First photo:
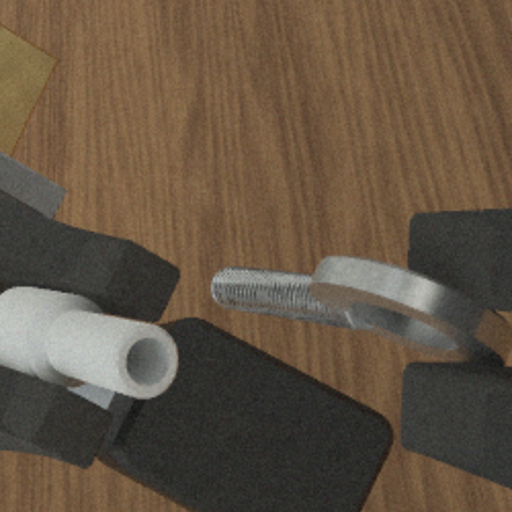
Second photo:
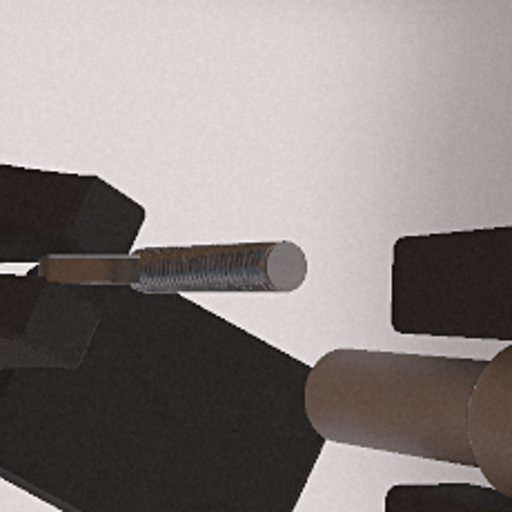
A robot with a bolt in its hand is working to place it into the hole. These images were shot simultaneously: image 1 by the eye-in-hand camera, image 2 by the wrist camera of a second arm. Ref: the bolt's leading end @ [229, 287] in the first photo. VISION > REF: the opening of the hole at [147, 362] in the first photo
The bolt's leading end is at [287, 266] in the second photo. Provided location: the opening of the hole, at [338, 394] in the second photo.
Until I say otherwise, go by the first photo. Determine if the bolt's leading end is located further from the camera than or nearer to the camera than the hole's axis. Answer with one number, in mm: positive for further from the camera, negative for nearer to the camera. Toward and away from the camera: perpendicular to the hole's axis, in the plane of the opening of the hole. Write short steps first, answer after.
Tip at [229, 287], hole at [147, 362]
Gap along the axis ≈ 2.6 mm
Pushed straight in, it lands at [213, 285]
Its miss has a component of 51.1 px further from the camera
Scale that way ≈ 9.51 px/mm
Offset = 51.1 / 9.51 = 5.4 mm
Answer: +5.4
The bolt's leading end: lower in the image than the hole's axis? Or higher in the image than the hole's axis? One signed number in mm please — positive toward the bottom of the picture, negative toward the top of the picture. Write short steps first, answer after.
Tip at [229, 287], hole at [147, 362]
Gap along the axis ≈ 2.6 mm
Pushed straight in, it lands at [213, 285]
Its miss has a component of 87.5 px toward the top of the picture
Scale that way ≈ 10.79 px/mm
Offset = 87.5 / 10.79 = 8.1 mm
Answer: -8.1
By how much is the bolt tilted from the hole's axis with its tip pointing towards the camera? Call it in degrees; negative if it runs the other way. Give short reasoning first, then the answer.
If it were straight, the bolt would be seen about 34° from end-on
It's seen about 32° from end-on
Its back end leans 34 - 32 = 2° nearer to the camera, so its tip points further from the camera
Answer: -2
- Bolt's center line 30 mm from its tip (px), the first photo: [476, 319]
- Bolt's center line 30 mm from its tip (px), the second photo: [78, 271]
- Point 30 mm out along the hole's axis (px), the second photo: [105, 364]
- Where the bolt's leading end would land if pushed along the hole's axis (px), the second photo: [311, 266]
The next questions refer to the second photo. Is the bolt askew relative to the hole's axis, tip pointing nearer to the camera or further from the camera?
Nearer
